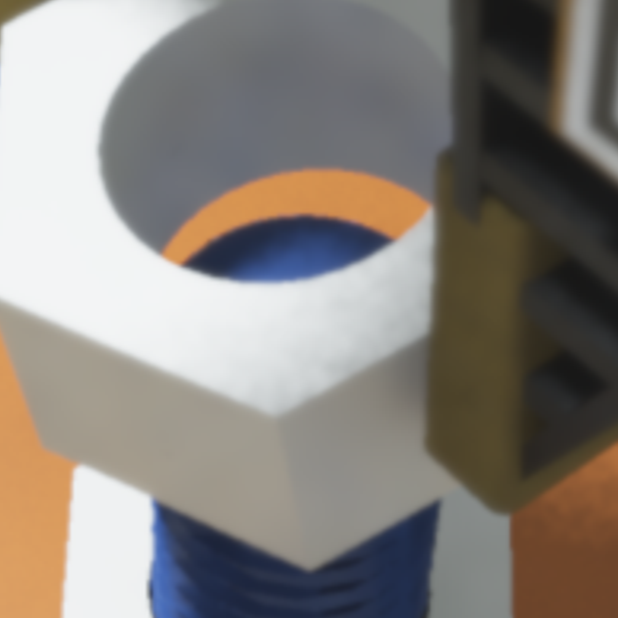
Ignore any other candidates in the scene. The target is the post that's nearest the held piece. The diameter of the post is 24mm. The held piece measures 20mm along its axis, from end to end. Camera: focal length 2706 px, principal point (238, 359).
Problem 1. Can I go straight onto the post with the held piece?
Not yet. Tilt the held piece's top 8 degrees right, pivoting on its leading end. Then guide it straight on.
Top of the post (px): (307, 333)
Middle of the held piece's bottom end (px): (309, 304)
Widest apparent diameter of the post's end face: 292 px
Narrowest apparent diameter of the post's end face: 241 px
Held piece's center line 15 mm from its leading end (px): (286, 182)
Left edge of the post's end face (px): (161, 323)
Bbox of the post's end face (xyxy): [161, 216, 452, 457]
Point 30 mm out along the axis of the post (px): (325, 74)
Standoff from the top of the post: 4 mm
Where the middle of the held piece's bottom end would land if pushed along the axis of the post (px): (307, 333)
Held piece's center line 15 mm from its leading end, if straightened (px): (318, 180)
